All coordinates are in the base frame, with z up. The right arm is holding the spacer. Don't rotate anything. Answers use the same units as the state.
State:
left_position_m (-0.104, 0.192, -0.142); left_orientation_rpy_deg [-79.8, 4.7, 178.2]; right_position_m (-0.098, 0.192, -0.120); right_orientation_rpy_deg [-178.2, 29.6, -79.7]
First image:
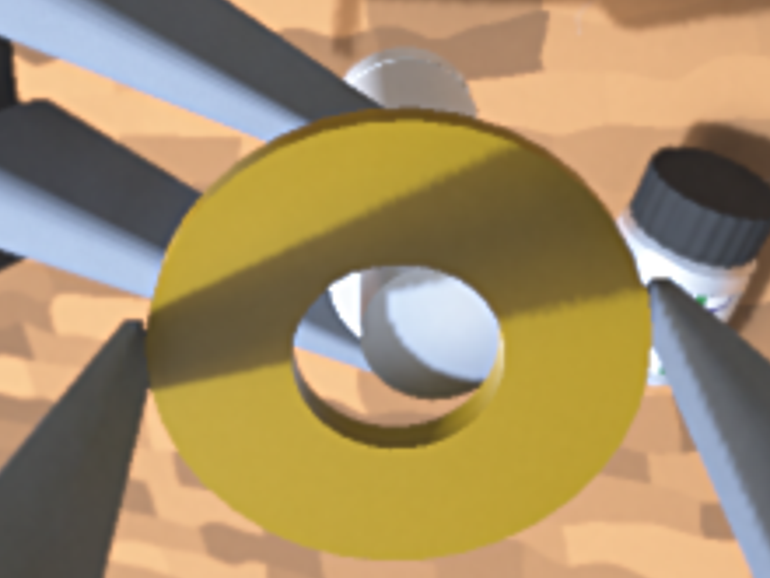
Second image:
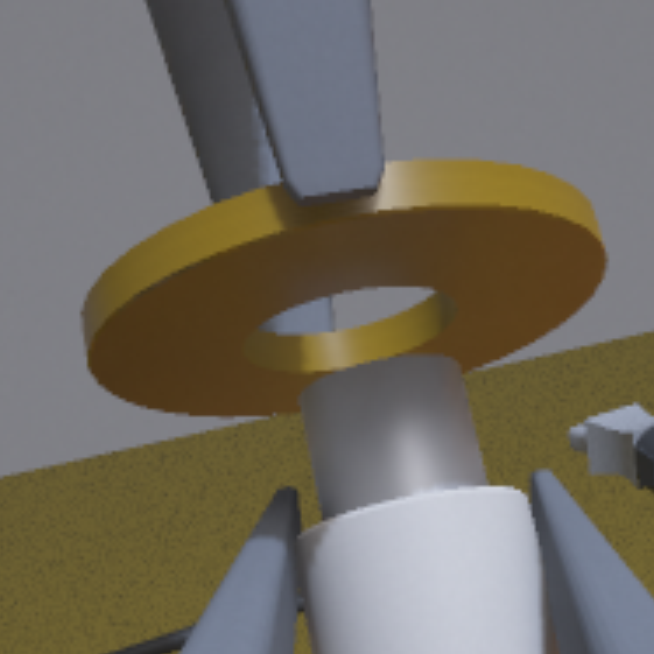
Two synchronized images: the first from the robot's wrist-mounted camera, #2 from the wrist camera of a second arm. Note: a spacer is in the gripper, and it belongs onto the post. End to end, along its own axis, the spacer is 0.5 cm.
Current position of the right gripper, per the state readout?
(-0.098, 0.192, -0.120)
